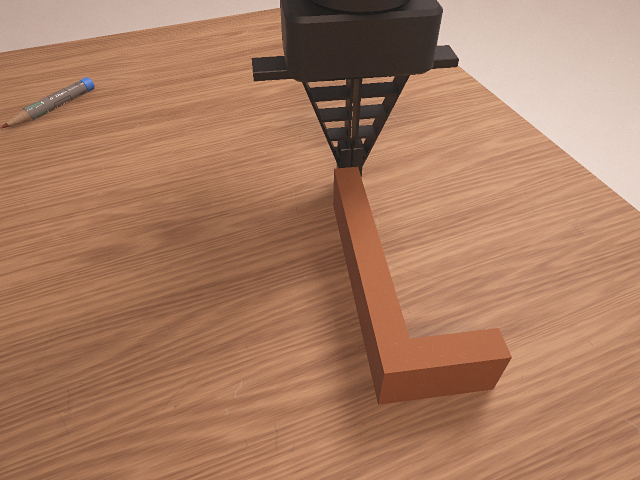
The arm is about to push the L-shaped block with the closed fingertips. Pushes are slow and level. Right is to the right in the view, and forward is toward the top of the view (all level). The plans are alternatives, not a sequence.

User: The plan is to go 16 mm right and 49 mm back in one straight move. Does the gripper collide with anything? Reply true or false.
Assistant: true

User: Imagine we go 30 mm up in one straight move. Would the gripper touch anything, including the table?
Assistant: No.

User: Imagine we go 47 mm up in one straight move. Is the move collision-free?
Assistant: Yes.

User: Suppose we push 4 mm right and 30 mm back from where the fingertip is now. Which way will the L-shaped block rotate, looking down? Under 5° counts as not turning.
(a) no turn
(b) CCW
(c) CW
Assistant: a

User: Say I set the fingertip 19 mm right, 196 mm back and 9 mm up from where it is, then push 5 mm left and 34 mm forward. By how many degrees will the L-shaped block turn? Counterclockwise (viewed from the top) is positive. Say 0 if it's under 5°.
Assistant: 0

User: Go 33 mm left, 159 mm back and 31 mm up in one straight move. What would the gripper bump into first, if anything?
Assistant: The L-shaped block
